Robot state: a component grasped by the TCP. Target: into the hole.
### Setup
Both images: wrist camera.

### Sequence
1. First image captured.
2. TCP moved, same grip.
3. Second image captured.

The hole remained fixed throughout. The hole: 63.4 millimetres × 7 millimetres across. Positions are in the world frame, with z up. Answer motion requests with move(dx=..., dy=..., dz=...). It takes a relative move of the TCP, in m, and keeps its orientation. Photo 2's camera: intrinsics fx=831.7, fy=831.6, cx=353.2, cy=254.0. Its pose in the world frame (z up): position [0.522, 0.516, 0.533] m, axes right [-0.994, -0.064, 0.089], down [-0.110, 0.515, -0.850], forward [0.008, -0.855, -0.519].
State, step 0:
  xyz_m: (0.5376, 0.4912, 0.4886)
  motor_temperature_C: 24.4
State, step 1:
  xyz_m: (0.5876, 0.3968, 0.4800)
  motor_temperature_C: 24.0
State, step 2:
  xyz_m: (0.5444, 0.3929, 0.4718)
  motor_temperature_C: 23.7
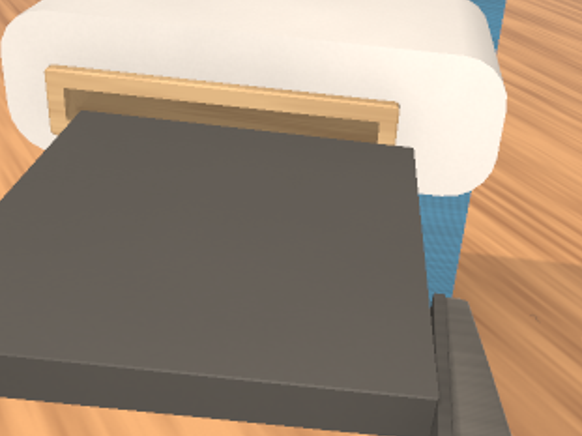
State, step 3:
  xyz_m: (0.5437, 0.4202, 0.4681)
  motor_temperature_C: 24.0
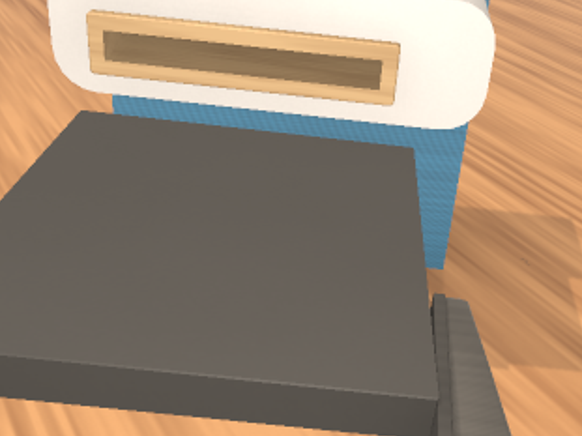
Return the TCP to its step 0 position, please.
move(dx=-0.0061, dy=0.0710, dz=0.0205)
